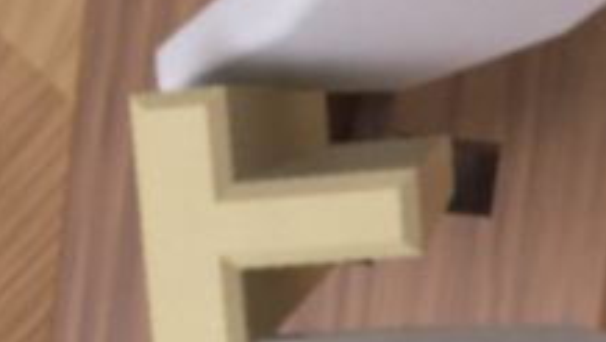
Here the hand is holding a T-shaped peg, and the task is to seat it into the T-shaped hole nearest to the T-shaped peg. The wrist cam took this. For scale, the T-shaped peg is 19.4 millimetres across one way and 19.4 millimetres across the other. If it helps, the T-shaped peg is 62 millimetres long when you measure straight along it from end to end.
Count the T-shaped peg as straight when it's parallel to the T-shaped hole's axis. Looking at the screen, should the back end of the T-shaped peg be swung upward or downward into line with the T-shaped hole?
upward
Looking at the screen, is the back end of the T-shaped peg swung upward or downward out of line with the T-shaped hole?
downward
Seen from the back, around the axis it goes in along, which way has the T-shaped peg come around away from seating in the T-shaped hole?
Counterclockwise
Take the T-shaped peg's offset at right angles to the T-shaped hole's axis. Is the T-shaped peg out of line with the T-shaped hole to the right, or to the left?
left
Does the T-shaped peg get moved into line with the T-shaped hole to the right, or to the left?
right
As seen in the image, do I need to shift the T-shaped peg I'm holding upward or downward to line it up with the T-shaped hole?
upward
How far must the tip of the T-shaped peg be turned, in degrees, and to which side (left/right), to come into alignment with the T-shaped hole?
8 degrees, right
